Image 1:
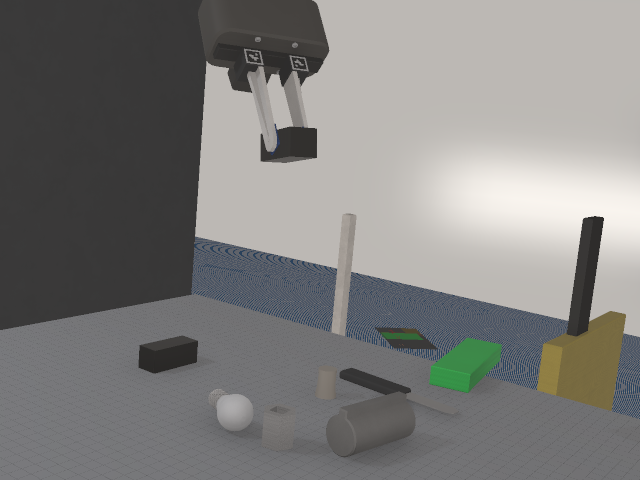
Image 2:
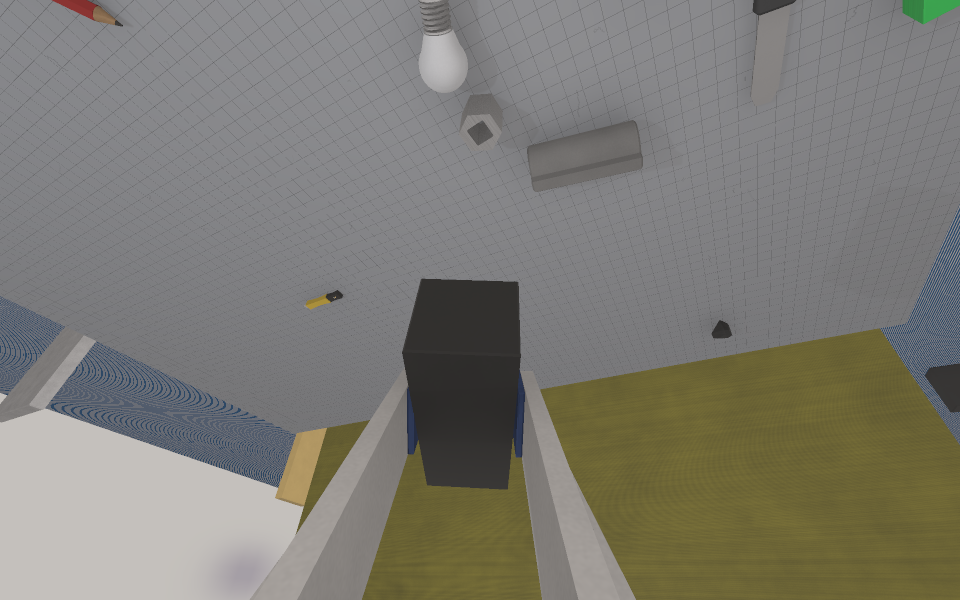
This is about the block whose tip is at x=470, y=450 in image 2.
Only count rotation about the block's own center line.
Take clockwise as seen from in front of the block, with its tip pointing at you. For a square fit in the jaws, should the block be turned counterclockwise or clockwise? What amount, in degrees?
clockwise, 2°
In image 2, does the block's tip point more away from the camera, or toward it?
away
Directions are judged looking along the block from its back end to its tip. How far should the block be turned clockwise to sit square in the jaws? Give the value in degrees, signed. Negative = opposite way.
-2
